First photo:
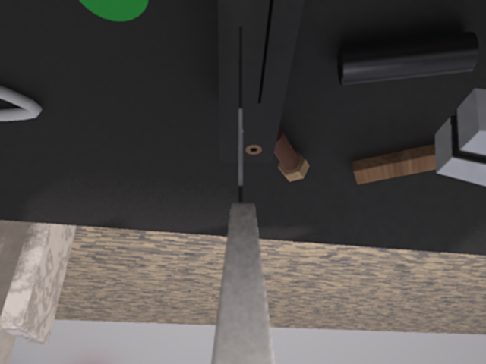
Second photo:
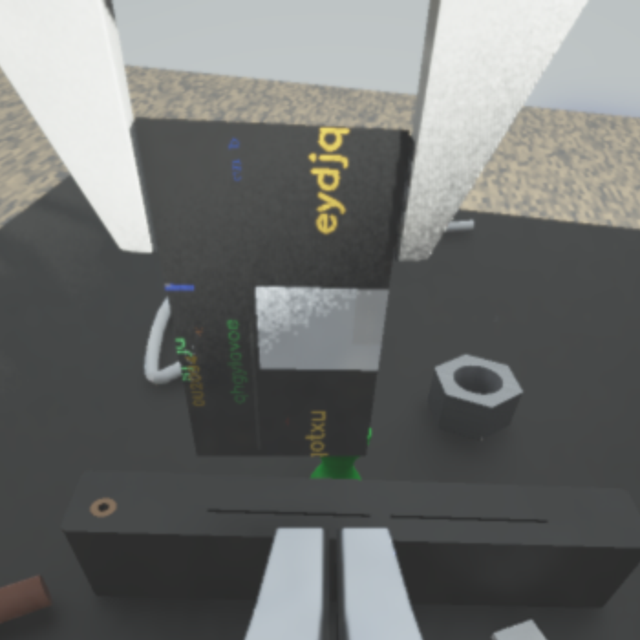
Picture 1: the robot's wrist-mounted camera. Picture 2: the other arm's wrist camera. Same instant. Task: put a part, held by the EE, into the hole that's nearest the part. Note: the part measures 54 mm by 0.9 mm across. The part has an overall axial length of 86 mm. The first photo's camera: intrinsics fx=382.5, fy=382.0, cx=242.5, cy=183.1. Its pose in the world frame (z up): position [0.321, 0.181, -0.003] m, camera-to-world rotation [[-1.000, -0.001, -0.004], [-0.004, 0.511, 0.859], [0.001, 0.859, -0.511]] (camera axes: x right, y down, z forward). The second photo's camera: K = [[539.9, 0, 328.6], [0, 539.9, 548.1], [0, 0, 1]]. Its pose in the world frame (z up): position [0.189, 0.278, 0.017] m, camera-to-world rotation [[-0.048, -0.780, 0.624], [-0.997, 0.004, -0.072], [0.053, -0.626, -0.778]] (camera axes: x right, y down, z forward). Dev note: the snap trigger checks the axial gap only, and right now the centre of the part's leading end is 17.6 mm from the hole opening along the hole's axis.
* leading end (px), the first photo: (241, 92)
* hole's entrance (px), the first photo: (265, 53)
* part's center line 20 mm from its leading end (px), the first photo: (241, 137)
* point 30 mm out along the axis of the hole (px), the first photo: (268, 115)
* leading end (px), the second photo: (282, 455)
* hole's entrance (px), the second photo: (289, 513)
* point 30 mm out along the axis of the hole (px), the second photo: (288, 443)
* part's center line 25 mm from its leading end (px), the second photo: (280, 388)
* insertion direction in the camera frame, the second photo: [-0.05, 0.63, 0.78]
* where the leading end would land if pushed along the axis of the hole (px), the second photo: (283, 494)
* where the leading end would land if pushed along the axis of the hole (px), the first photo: (241, 57)
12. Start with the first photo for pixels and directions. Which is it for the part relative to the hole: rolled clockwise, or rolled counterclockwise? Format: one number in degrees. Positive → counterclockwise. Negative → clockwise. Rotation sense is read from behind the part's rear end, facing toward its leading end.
3
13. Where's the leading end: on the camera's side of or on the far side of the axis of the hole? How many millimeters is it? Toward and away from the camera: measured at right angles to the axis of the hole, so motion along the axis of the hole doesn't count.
1.7 mm to the far side
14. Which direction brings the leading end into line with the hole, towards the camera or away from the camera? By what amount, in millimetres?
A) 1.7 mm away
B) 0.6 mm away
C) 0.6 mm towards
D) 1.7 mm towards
D
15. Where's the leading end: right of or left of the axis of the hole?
left
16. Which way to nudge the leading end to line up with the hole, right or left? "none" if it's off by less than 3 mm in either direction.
right
